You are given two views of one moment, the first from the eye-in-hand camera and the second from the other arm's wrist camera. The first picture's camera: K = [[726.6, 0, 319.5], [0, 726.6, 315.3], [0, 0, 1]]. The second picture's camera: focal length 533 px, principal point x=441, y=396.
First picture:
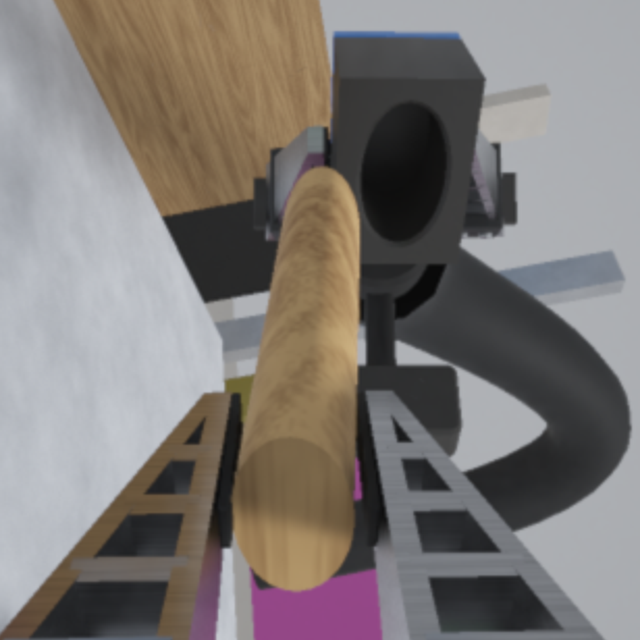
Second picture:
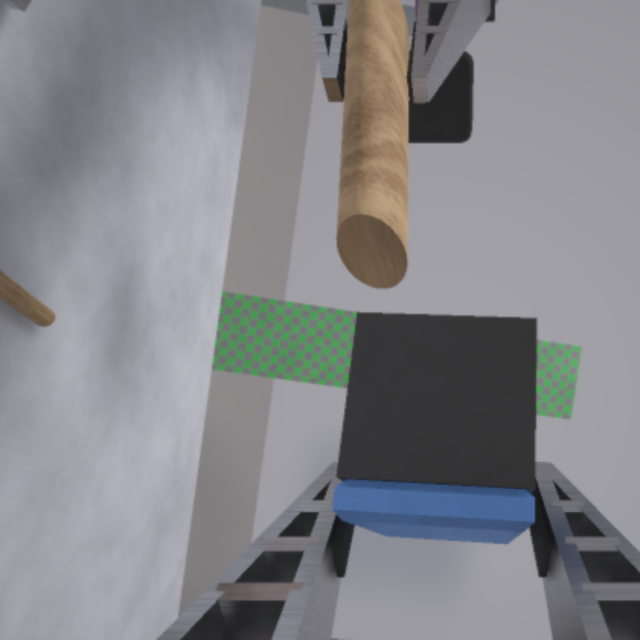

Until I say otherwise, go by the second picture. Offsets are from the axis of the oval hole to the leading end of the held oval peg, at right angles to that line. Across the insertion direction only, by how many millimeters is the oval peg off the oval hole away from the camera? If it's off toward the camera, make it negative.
+3.1 mm
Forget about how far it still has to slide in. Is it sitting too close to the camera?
No
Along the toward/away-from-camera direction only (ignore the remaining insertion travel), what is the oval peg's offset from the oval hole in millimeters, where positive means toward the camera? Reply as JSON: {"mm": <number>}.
{"mm": -3.1}
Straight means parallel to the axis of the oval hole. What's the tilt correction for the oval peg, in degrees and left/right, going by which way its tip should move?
5° left
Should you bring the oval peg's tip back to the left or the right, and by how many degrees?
The left, 5°
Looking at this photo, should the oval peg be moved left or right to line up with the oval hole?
It should be moved right.
